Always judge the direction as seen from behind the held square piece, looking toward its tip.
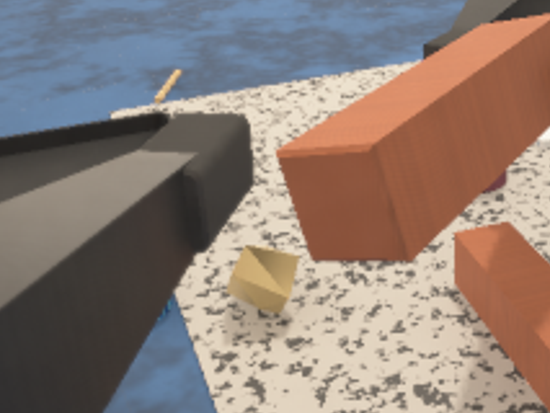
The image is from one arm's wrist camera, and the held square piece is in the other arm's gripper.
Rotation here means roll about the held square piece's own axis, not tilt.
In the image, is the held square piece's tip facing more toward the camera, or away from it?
Toward
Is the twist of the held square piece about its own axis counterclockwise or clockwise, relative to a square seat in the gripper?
Clockwise
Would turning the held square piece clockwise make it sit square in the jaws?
No
